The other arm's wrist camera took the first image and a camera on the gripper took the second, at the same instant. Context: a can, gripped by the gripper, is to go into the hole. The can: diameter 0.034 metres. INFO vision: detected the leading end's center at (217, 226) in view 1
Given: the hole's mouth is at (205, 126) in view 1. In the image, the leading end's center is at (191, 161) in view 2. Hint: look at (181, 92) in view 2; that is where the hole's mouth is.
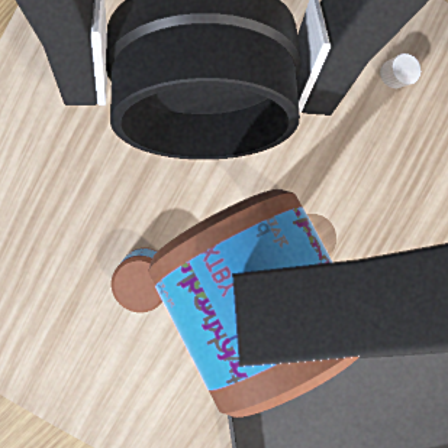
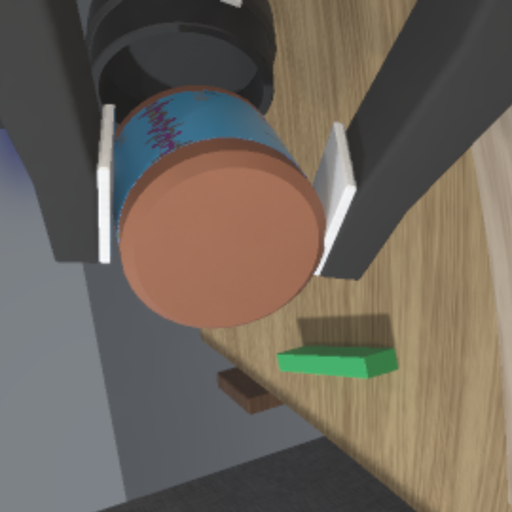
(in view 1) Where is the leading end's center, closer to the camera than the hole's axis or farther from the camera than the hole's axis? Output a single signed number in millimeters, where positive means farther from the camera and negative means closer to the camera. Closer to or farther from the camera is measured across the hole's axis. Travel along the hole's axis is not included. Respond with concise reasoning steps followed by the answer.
View 1: leading end at (217, 226), hole at (205, 126)
View 2: leading end at (191, 161), hole at (181, 92)
Let g be the gap along the axis, d the offset away from view 1's camera, and s the offset to the right in view 1
s ≈ 2.2 mm
In view 1 it looks 20.4 mm out along the axis: 0.91 g + 0.42 d = 20.4
In view 2 it looks 2.1 mm across the axis (right is positive): 0.98 d + 0.18 s = 2.1
Solving: g = 21.6 mm, d = 1.7 mm
So: 1.7
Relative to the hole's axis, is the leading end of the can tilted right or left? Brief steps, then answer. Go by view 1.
Leading end at (217, 226)
30 mm back along its center line: (286, 357)
If it were straight, that would be at (217, 374)
The difference has a component of 68.9 px right
At about 4.99 px/mm, that's 68.9 / 4.99 = 13.8 mm
Its tail end leans asin(13.8 / 30) = 27° that way, so its leading end points left
So: Left
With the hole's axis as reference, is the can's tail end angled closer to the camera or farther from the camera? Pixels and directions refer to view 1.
Farther
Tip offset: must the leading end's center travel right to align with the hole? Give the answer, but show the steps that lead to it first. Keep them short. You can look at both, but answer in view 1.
Leading end at (217, 226), hole at (205, 126)
Gap along the axis ≈ 21.6 mm
Pushed straight in, it lands at (215, 129)
Its miss has a component of 10.5 px right
Scale that way ≈ 4.67 px/mm
Offset = 10.5 / 4.67 = 2.2 mm
So: No
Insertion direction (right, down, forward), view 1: [0.02, -0.99, 0.17]
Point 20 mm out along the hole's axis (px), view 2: (181, 160)
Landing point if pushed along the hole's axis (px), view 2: (190, 86)
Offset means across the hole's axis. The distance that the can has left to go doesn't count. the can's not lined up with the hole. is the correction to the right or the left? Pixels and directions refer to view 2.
to the left
